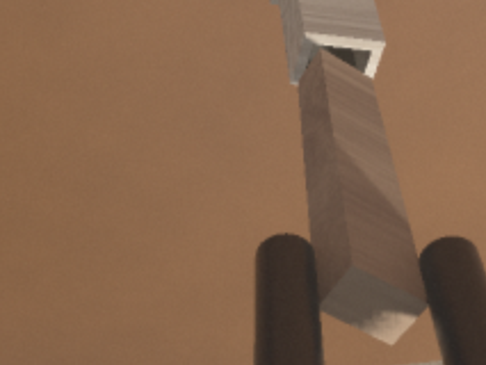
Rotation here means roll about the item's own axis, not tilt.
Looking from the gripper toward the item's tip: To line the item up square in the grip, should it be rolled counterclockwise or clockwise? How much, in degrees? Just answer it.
counterclockwise, 30 degrees

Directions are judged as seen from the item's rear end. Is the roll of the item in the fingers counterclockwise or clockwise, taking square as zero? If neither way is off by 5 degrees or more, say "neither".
clockwise

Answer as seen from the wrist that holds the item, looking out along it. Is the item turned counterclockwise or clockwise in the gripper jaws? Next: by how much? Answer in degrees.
clockwise, 30 degrees
